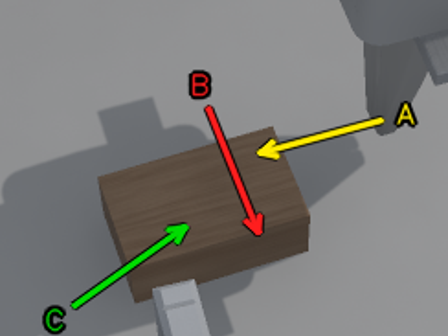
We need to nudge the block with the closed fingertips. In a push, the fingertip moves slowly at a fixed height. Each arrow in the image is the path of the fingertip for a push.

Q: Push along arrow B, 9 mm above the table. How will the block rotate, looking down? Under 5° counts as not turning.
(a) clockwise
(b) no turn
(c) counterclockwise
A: a

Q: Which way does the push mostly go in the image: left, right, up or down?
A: down

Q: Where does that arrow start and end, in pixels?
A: From (208, 108) to (258, 232)
